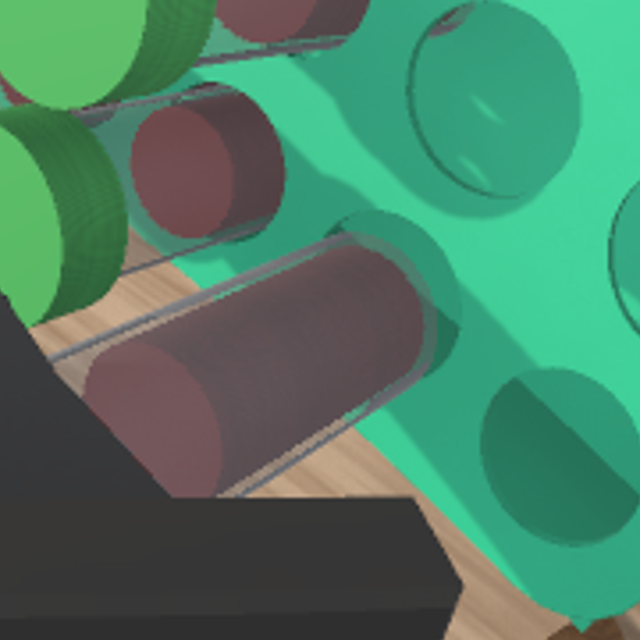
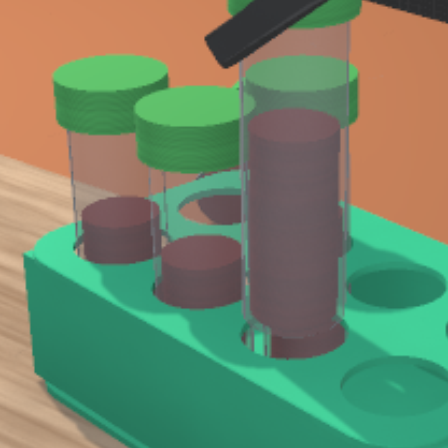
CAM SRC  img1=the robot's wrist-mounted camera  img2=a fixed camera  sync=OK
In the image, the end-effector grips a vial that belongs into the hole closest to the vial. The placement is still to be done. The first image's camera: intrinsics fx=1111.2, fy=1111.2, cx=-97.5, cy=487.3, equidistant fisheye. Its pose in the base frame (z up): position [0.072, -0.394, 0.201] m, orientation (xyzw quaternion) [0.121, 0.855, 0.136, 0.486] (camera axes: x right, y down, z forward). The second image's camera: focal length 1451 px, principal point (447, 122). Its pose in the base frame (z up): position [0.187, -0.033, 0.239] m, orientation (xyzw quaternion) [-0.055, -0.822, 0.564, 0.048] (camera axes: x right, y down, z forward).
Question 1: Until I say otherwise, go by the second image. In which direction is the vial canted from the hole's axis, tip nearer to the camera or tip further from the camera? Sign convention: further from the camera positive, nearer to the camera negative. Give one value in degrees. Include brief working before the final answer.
If it were straight, the vial would be seen about 62° from end-on
It's seen about 60° from end-on
Its back end leans 62 - 60 = 2° nearer to the camera, so its tip points further from the camera
Answer: 2
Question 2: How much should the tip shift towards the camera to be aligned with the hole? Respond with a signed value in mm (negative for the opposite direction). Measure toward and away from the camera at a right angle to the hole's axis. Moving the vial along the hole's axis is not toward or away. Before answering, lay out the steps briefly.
The second image: tip at (293, 314), hole at (295, 331)
The first image: tip at (366, 314), hole at (383, 298)
Let g be the gap along the axis, d the offset away from the second image's camera, and s the offset to the right in the second image
s ≈ -0.2 mm
In the second image it looks 4.7 mm out along the axis: 0.87 g + 0.49 d = 4.7
In the first image it looks 1.1 mm across the axis (down is positive): -0.98 d + 0.2 s = 1.1
Solving: g = 6.1 mm, d = -1.2 mm
Answer: -1.2
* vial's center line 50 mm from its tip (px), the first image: (172, 417)
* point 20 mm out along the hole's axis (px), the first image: (317, 328)
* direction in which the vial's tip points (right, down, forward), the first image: [0.78, -0.37, 0.51]
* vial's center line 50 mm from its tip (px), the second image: (294, 141)
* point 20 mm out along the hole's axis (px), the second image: (293, 265)
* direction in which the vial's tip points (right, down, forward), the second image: [-0.04, 0.92, 0.38]
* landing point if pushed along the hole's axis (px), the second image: (294, 334)
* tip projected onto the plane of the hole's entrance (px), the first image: (384, 305)
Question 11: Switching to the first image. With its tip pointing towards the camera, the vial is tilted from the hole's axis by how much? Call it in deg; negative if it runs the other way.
-1
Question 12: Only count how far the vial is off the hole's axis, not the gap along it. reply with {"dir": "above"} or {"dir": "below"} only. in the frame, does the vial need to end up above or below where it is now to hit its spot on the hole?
{"dir": "above"}
